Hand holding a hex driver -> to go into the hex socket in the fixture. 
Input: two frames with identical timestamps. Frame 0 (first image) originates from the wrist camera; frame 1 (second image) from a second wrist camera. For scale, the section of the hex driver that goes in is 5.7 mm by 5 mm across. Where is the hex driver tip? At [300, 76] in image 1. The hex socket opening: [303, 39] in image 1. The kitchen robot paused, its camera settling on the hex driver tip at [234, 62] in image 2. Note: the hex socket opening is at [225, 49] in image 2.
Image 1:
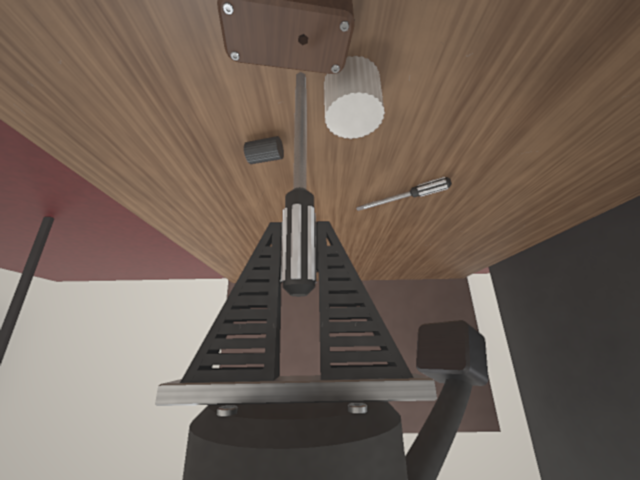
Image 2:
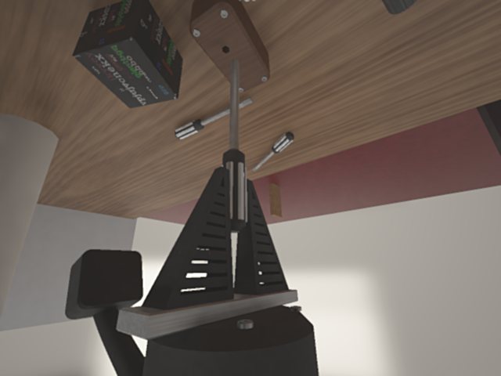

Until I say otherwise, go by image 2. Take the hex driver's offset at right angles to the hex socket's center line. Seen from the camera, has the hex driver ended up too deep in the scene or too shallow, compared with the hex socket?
Too shallow
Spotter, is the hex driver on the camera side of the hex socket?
Yes
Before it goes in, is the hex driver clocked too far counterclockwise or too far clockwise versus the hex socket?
counterclockwise
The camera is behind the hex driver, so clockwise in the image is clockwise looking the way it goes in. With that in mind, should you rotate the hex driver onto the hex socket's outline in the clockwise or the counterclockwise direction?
Rotate it in the clockwise direction.
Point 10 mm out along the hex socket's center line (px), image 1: [303, 52]
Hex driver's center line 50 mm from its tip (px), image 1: [300, 154]
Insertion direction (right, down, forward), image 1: [-0.02, -0.93, 0.36]
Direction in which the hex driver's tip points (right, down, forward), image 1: [-0.02, -0.93, 0.36]
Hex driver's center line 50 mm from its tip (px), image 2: [234, 123]
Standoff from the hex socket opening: 17 mm
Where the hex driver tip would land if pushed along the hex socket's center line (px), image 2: [235, 44]
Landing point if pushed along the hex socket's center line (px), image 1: [301, 54]
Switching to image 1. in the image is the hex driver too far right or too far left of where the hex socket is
too far left
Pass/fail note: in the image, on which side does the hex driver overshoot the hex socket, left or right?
Left
